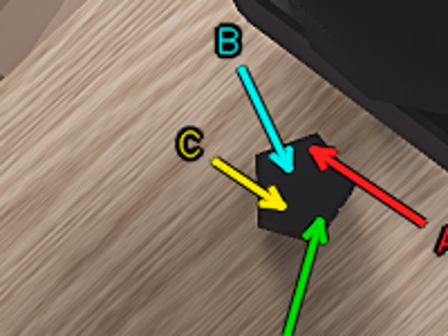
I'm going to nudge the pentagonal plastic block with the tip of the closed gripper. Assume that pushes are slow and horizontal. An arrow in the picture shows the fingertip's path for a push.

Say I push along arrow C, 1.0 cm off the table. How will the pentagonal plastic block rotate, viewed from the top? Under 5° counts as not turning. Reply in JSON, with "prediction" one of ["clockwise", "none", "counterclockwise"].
{"prediction": "counterclockwise"}

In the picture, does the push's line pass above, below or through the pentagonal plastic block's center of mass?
Below it

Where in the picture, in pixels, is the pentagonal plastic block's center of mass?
(300, 190)

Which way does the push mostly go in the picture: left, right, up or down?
right
